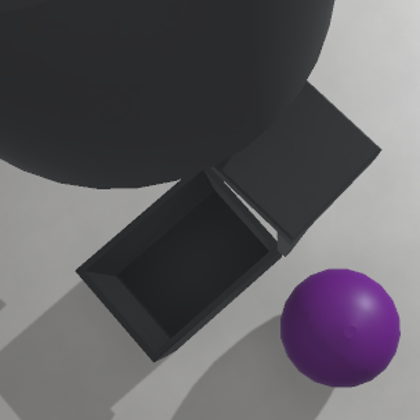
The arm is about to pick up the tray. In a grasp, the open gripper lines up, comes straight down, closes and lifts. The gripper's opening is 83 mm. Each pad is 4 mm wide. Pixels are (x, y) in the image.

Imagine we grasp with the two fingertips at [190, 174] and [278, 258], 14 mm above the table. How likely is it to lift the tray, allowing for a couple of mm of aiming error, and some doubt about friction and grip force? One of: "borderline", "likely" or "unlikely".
borderline
